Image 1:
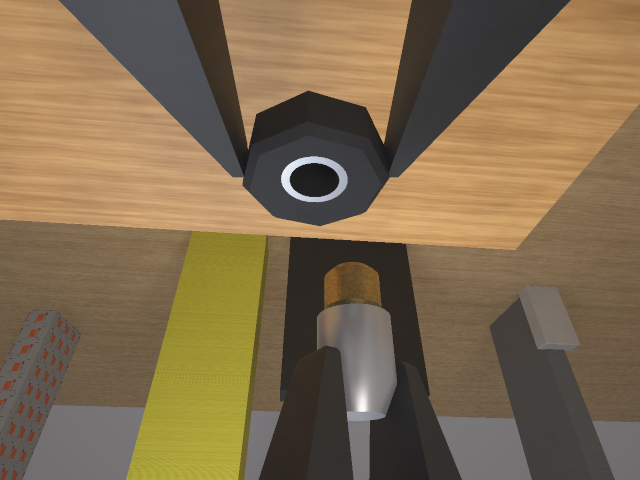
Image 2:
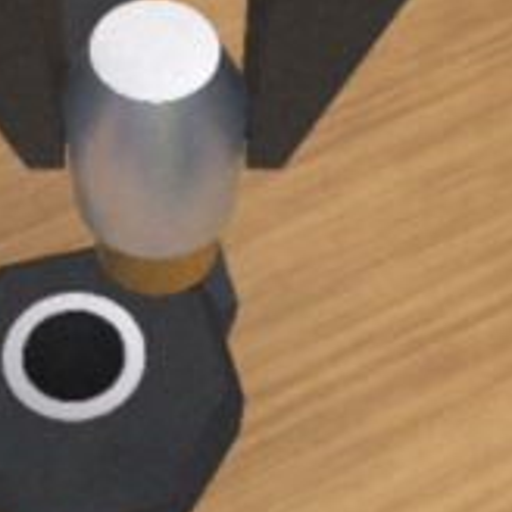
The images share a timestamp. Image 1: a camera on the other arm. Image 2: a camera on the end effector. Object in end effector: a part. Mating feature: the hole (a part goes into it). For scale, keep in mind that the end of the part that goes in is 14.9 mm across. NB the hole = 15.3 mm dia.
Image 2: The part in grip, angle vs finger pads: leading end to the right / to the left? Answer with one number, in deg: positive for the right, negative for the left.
0
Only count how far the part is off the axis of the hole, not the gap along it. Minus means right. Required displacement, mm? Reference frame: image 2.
12.1 mm
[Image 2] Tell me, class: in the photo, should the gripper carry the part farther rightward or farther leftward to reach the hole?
It should carry it farther leftward.
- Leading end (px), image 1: [351, 271]
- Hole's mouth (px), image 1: [314, 180]
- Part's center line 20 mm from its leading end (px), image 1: [354, 341]
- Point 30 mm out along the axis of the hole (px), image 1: [313, 265]
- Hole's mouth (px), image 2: [74, 355]
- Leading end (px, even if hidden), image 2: [156, 250]
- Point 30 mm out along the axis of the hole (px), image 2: [57, 247]
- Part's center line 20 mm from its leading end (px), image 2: [155, 155]
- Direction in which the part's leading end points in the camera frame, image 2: [-0.04, 0.41, 0.91]
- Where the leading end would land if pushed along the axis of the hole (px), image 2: [157, 351]
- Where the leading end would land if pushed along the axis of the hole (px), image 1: [347, 194]
